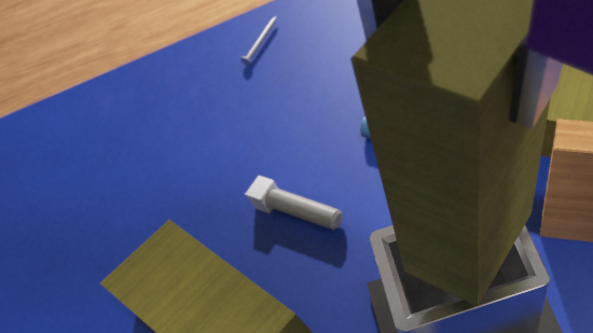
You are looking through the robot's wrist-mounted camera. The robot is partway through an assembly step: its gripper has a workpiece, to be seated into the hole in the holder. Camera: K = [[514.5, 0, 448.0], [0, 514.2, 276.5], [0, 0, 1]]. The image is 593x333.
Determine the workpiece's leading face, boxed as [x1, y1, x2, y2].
[406, 187, 529, 305]
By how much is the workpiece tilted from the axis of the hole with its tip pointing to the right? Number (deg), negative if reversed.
-1.9
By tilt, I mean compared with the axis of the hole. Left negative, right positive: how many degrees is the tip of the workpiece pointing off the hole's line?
-1.9°
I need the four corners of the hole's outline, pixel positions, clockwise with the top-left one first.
[387, 240], [498, 205], [529, 273], [409, 312]
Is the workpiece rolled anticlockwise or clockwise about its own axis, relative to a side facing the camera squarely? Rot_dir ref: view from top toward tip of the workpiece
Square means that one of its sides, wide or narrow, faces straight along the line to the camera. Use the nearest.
clockwise
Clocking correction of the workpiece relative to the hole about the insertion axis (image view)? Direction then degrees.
CW 43.2 deg
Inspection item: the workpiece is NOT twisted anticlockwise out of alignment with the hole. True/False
False
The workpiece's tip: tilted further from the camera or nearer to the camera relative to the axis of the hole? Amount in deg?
nearer, 1.3°
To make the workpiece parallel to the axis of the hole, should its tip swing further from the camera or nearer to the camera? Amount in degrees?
further, 1.3°
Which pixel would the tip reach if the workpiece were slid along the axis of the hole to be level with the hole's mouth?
[470, 252]
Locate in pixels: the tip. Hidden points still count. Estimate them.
[469, 242]
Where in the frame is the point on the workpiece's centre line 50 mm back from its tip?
[467, 144]
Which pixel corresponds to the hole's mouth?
[456, 256]
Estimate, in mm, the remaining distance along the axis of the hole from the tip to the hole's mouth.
7.0 mm
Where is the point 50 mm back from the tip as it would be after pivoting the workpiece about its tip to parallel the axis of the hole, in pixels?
[461, 148]
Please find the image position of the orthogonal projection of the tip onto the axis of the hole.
[455, 246]
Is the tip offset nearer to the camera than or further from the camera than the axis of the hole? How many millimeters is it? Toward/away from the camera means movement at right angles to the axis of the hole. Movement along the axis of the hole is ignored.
further, 1.1 mm
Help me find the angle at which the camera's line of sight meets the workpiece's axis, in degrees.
31.7°
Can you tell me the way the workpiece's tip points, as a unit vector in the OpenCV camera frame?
[0.05, 0.47, 0.88]
